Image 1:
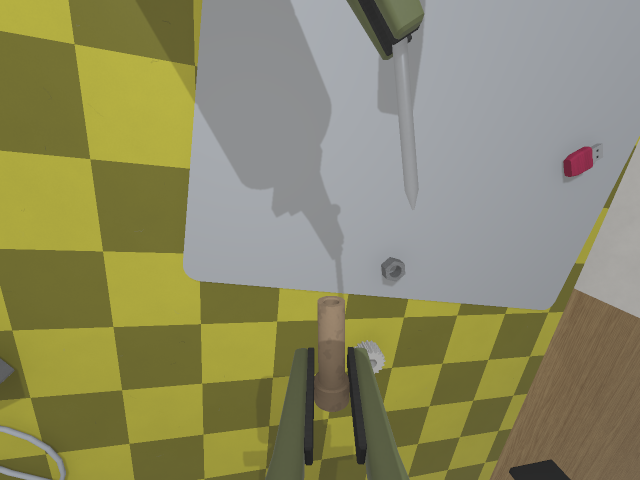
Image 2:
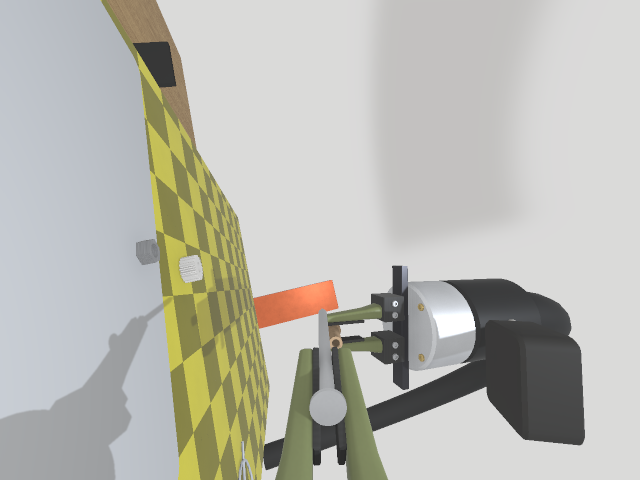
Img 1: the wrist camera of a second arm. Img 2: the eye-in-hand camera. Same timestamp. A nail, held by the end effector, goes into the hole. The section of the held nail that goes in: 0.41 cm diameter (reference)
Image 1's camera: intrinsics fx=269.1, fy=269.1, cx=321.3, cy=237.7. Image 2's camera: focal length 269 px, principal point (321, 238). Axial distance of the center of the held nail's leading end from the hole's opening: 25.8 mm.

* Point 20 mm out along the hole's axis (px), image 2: (338, 356)

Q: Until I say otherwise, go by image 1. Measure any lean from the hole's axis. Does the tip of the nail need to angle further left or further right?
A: Further left

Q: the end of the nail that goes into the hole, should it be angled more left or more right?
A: left
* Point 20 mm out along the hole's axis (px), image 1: (331, 233)
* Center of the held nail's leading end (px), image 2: (322, 308)
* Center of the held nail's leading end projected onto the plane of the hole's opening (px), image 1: (409, 289)
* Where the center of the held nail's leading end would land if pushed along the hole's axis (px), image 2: (321, 299)
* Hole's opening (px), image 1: (331, 301)
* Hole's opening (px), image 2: (335, 343)

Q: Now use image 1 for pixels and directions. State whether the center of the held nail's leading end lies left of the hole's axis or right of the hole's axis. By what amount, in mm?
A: Right, 24 mm

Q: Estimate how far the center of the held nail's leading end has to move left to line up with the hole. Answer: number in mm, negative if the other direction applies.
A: 24
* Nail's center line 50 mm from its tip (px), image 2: (325, 362)
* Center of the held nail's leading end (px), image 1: (413, 210)

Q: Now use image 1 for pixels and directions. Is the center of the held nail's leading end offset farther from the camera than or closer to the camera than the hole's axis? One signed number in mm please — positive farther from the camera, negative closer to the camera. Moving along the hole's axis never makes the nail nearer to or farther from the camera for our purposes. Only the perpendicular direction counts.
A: 14

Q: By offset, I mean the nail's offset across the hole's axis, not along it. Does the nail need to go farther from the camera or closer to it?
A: Closer to the camera, by 14 mm.
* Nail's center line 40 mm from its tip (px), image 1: (401, 70)
